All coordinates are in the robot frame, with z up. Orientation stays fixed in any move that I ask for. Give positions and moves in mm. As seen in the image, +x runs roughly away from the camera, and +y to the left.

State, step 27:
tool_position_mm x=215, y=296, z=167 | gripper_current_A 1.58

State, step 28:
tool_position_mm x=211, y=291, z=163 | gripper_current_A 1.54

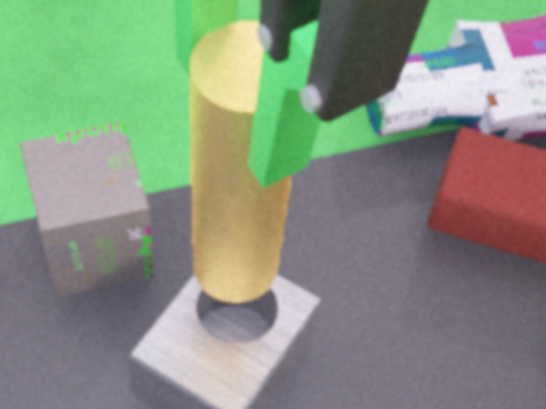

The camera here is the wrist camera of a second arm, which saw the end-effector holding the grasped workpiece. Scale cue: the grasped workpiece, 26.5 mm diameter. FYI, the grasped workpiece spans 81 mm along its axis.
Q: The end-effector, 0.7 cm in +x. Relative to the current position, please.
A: x=7, y=0, z=0
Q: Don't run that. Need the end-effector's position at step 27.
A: x=215, y=296, z=167
